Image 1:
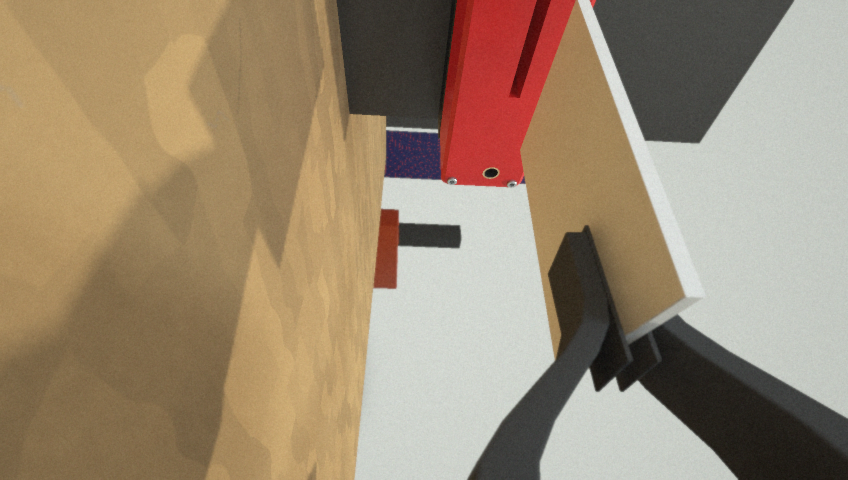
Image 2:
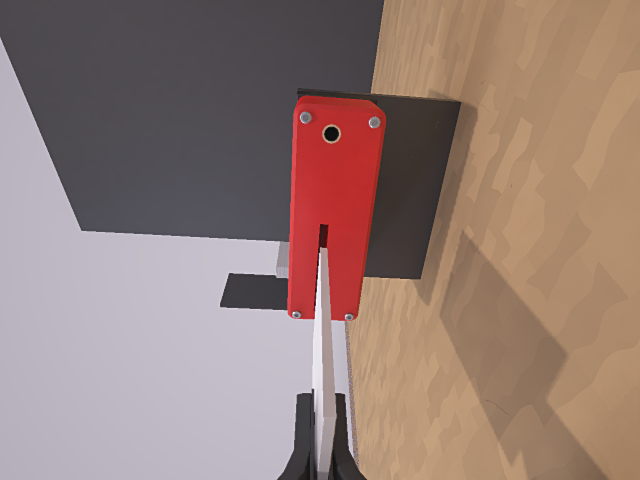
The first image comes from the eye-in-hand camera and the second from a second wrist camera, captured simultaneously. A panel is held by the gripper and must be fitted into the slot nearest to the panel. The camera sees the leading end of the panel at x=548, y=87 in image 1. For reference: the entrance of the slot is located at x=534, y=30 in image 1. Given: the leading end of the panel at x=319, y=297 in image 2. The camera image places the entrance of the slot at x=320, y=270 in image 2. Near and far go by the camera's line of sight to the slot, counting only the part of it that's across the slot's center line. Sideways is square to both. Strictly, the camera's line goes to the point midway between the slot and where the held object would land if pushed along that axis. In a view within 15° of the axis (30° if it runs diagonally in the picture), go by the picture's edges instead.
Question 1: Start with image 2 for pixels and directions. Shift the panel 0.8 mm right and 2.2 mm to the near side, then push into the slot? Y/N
No. That move goes the wrong way. Shift the panel 0.8 mm right and 2.2 mm to the far side. Then slide it straight in.
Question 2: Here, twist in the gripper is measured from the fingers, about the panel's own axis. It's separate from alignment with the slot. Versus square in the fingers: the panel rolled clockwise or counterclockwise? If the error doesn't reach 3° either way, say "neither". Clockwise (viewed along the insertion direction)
clockwise
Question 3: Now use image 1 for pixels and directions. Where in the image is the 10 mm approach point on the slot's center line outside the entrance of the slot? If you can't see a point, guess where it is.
x=538, y=47
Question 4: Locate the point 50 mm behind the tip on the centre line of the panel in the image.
x=580, y=222
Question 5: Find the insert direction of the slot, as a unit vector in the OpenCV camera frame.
[0.01, -0.85, 0.53]
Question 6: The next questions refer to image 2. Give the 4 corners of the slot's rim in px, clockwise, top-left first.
x=319, y=224, x=328, y=224, x=321, y=311, x=313, y=311
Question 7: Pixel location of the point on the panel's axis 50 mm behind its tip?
x=320, y=386
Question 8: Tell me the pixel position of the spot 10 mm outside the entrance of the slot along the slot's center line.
x=320, y=281
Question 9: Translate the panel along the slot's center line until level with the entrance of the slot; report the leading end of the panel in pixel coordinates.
x=319, y=267
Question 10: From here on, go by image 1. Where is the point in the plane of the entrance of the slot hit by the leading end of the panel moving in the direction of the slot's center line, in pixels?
x=535, y=36
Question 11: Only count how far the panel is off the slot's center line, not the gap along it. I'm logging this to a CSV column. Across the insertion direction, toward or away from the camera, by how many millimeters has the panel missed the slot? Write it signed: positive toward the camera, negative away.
-2.4
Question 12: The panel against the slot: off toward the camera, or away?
away
